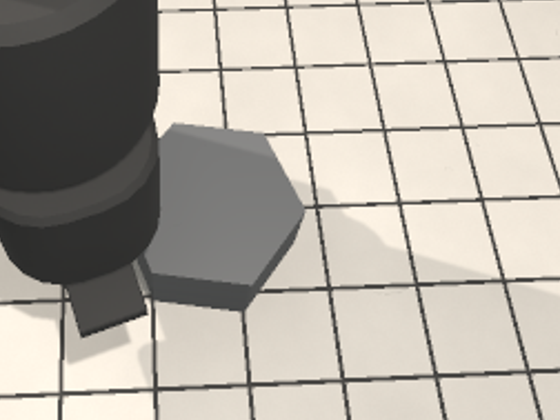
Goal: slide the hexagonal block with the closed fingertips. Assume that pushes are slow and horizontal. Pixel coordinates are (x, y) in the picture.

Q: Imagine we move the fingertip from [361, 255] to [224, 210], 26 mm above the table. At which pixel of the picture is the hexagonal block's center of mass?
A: [208, 216]

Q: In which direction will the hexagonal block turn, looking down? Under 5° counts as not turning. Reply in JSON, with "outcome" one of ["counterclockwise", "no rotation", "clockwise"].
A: {"outcome": "no rotation"}
